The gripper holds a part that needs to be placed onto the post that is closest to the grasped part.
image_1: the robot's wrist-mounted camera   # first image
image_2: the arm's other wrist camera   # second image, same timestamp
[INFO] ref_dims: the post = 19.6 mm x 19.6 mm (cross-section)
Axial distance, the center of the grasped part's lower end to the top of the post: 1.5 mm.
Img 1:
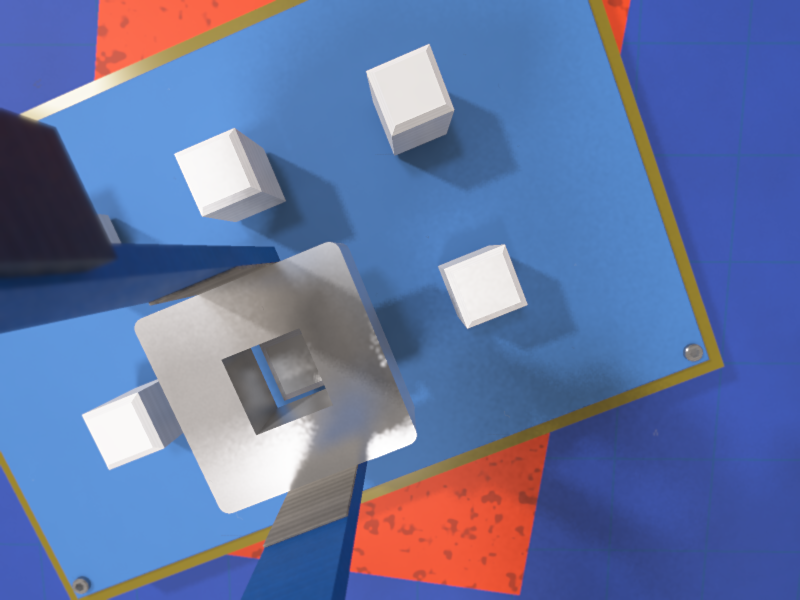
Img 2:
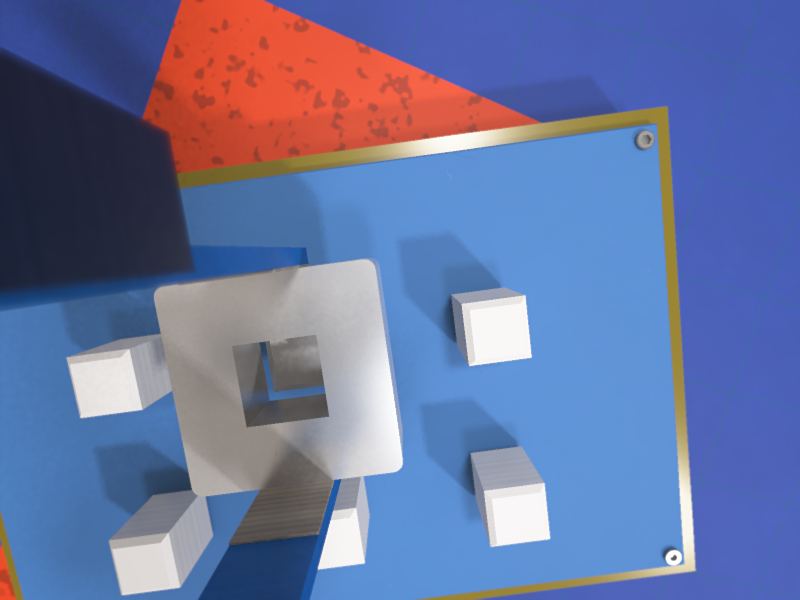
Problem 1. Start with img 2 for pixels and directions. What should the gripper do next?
It's lined up and straight, so push it straight on.
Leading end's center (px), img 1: [296, 362]
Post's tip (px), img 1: [299, 362]
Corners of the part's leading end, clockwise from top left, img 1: [172, 311], [345, 240], [417, 412], [249, 477]
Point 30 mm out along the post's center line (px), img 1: [270, 391]
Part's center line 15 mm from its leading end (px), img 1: [283, 375]
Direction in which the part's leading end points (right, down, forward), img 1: [0.00, -0.12, 0.99]
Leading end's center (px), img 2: [299, 361]
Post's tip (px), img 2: [298, 359]
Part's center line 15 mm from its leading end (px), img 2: [287, 374]
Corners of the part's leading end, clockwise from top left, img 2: [190, 282], [378, 256], [403, 438], [224, 461]
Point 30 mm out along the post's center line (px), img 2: [273, 388]
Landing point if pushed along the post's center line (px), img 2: [300, 360]
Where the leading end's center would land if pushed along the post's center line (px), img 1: [297, 361]
